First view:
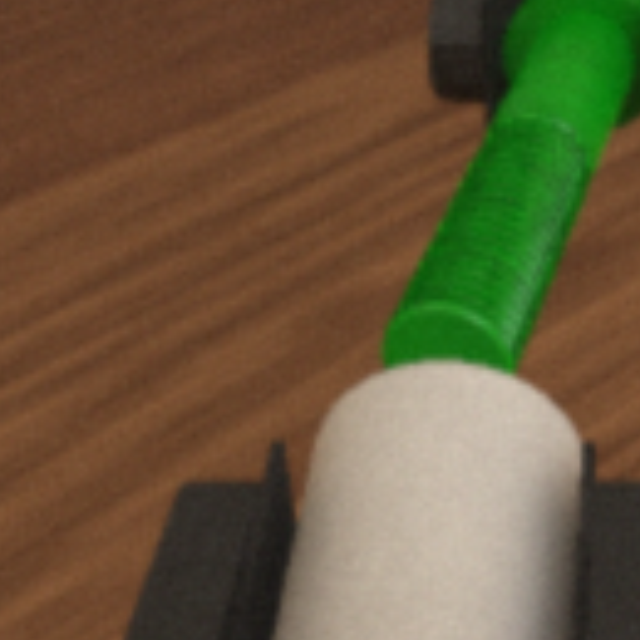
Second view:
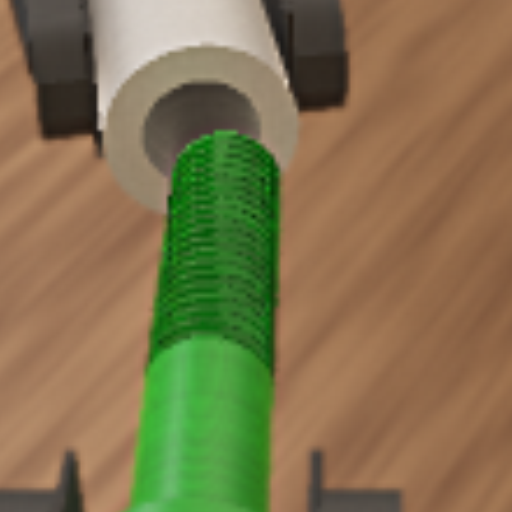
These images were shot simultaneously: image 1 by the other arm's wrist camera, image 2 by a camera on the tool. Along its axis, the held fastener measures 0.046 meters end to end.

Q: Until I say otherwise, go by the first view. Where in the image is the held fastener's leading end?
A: (445, 363)
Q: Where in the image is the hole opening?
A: (449, 473)
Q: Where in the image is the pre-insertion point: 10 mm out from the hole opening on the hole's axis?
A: (464, 363)
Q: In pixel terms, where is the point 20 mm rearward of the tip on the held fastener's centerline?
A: (522, 193)
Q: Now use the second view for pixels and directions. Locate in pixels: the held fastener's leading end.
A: (226, 178)
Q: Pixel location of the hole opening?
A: (201, 134)
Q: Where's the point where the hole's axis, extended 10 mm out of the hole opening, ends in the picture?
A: (216, 200)
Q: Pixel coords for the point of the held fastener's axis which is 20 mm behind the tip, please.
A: (212, 348)
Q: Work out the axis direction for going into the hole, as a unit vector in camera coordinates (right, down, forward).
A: [-0.19, -0.64, 0.75]
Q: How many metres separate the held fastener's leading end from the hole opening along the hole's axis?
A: 0.009 m
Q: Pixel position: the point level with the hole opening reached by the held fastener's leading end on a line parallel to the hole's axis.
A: (213, 121)
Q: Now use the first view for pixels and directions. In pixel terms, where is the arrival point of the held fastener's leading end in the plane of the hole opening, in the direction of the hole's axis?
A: (431, 459)
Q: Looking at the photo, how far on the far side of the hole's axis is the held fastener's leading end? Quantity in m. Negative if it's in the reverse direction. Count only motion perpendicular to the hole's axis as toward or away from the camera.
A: -0.001
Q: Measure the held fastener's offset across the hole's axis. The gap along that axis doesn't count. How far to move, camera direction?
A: 1 mm away from the camera.
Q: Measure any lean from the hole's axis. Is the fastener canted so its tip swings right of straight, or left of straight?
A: Left
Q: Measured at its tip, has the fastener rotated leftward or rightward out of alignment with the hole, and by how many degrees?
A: Leftward, 10°
